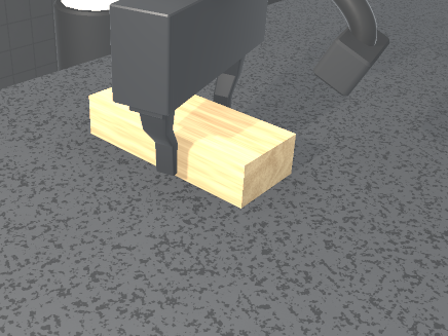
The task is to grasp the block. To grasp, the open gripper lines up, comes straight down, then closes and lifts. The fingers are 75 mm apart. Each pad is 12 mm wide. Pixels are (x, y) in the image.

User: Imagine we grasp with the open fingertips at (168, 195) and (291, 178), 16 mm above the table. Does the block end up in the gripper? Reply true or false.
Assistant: false
